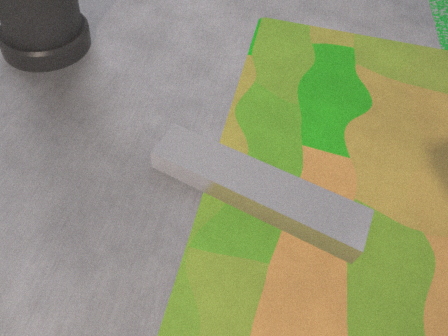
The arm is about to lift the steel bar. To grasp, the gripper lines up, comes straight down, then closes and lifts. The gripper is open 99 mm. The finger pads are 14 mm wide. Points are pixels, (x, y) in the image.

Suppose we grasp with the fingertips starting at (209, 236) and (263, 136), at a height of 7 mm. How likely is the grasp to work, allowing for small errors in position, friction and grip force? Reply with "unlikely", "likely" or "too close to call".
likely
